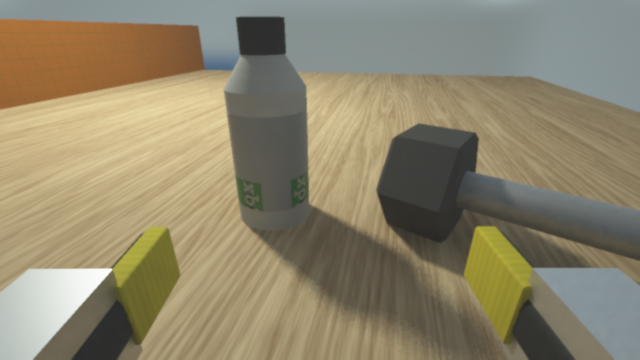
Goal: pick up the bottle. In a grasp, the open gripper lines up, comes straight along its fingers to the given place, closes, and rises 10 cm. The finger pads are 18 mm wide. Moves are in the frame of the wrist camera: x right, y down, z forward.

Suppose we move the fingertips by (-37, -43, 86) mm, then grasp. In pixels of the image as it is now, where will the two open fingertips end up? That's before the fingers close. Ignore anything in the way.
(181, 150) and (342, 149)

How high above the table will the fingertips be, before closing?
58 mm

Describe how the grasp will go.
It slips out as the fingers close.

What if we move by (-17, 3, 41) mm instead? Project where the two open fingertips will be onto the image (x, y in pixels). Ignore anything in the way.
(179, 239) and (390, 239)
